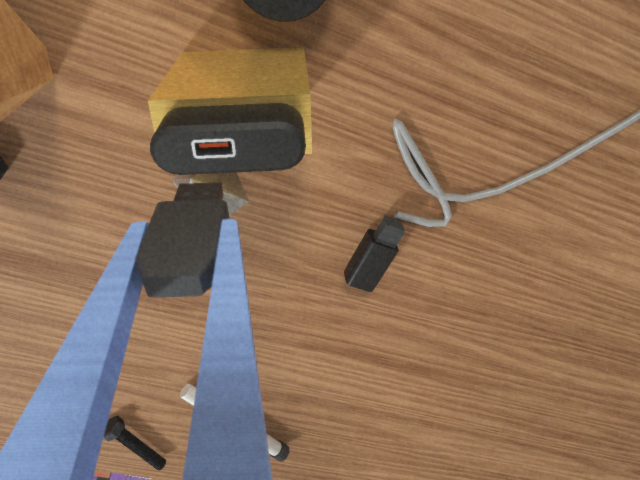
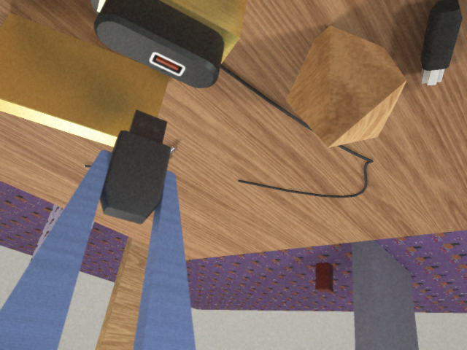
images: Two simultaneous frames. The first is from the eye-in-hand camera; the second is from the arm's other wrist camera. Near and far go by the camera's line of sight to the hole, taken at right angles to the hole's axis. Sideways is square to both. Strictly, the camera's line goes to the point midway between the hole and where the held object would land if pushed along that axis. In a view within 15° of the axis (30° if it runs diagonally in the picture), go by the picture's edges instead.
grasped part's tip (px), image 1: [201, 189]
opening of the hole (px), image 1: [213, 148]
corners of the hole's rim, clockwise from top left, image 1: [194, 142], [231, 141], [233, 154], [196, 156]
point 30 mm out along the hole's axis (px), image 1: [201, 191]
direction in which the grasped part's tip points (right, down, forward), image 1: [-0.02, -0.61, 0.79]
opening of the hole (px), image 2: [167, 64]
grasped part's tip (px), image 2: [150, 118]
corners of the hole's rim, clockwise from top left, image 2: [155, 53], [183, 67], [179, 74], [151, 61]
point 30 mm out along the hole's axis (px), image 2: [149, 122]
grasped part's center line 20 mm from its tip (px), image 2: [138, 163]
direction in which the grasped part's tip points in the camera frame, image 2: [0.08, -0.84, 0.54]
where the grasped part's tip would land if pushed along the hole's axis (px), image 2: [167, 64]
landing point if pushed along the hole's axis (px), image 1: [213, 148]
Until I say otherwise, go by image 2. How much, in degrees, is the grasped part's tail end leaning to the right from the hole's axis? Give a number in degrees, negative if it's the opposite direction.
2.2
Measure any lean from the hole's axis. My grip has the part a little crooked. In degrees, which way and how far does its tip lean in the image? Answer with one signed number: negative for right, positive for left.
2.2°
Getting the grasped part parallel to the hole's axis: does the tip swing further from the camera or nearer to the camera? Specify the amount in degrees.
4.0° nearer
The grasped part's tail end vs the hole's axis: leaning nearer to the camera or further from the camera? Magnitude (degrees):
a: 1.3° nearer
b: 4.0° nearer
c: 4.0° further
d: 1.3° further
b
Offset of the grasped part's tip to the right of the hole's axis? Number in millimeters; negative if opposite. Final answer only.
0.1
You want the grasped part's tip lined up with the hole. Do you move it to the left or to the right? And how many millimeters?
0.1 mm left
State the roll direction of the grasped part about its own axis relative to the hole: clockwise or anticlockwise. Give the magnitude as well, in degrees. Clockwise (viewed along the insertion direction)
0.0°
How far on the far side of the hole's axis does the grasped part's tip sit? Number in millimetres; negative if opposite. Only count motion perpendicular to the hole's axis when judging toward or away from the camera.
0.0
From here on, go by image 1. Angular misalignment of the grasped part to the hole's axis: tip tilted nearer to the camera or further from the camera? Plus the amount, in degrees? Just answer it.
4.6° nearer
